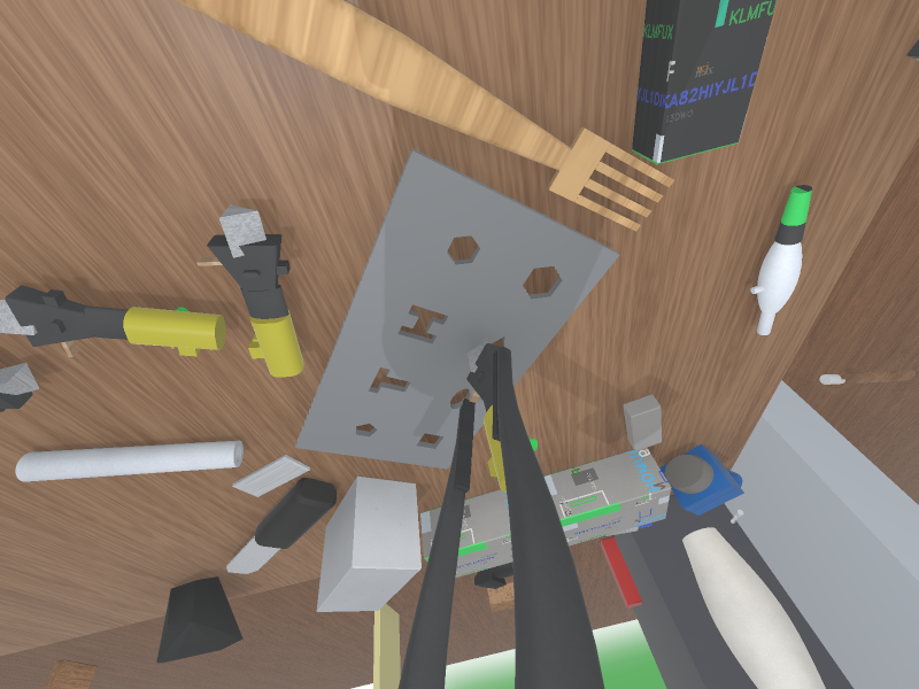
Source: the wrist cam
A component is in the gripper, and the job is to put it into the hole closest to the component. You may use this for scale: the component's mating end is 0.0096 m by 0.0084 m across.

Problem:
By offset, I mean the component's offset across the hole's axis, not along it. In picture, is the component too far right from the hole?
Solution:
No
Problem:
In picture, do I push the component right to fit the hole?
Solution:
Yes
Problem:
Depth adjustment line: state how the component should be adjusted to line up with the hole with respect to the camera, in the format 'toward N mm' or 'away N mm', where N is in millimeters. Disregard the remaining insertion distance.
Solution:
away 2.5 mm
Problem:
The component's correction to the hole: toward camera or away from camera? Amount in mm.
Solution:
Away from camera, 2.5 mm.
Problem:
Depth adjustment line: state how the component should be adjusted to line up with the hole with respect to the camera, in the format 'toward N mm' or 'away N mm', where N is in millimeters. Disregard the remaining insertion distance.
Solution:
away 2.5 mm
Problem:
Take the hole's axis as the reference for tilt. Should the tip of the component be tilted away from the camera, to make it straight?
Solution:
No
